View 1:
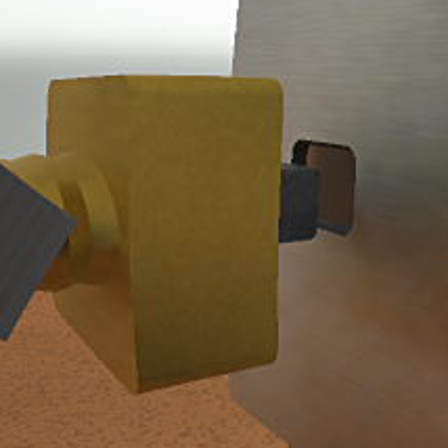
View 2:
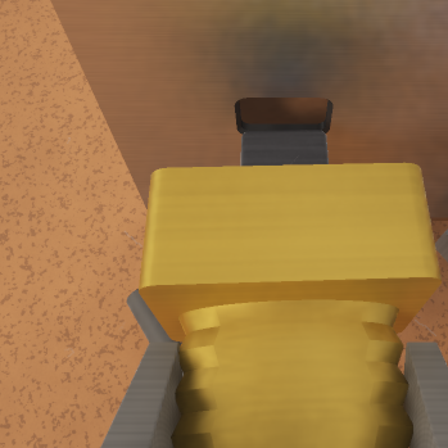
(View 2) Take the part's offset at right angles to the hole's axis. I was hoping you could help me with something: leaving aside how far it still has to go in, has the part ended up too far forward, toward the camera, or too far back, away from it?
back
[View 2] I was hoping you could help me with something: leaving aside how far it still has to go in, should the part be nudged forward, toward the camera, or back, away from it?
forward
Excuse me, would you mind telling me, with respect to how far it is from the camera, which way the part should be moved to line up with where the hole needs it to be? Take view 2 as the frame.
Nearer the camera
